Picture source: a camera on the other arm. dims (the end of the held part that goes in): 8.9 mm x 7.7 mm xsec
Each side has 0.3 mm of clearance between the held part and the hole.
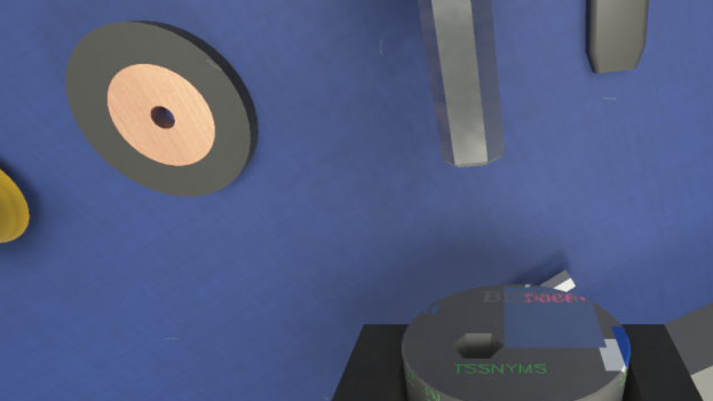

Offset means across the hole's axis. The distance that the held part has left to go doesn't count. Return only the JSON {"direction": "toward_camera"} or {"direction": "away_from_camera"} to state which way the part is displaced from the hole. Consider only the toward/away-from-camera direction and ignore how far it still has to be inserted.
{"direction": "toward_camera"}
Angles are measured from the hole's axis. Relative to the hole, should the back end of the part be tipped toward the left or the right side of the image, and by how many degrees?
Toward the right side, 6 degrees
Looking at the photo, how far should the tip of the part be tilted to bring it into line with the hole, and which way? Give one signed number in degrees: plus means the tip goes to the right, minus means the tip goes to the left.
-6°
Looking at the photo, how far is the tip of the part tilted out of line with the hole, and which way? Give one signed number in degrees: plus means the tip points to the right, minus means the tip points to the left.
6°
